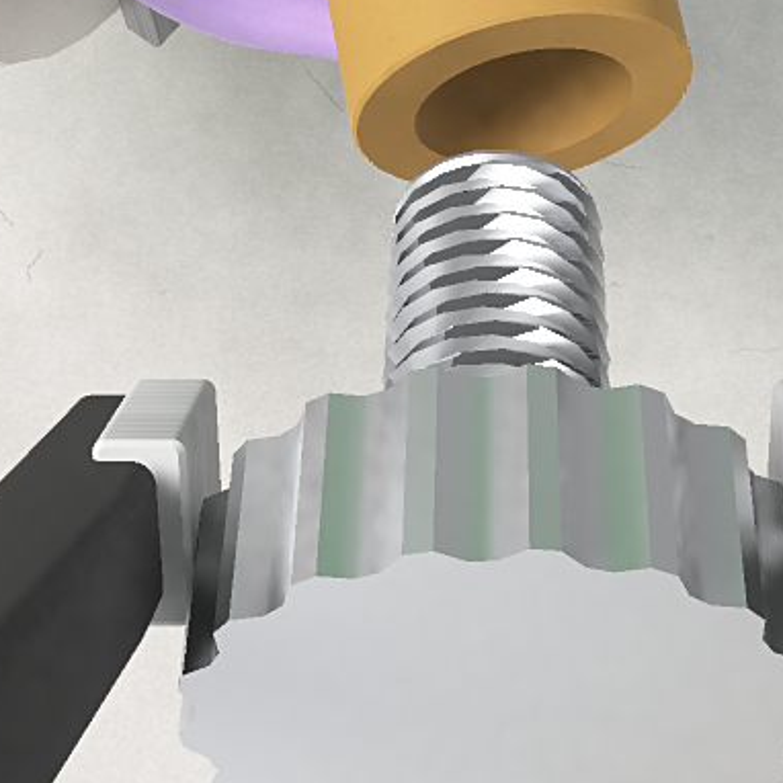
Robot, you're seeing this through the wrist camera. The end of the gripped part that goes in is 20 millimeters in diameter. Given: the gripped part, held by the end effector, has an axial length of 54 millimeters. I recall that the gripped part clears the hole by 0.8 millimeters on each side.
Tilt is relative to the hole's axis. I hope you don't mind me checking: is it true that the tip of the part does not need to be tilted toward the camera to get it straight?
No
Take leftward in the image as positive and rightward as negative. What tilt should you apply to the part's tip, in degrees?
8°
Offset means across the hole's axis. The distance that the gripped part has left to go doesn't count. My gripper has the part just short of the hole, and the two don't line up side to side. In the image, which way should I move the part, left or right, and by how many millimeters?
Right, 5 mm
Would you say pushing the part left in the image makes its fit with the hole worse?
Yes
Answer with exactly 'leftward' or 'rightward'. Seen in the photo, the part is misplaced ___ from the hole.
leftward
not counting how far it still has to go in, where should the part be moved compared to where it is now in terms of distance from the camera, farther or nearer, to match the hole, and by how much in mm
farther, 3 mm
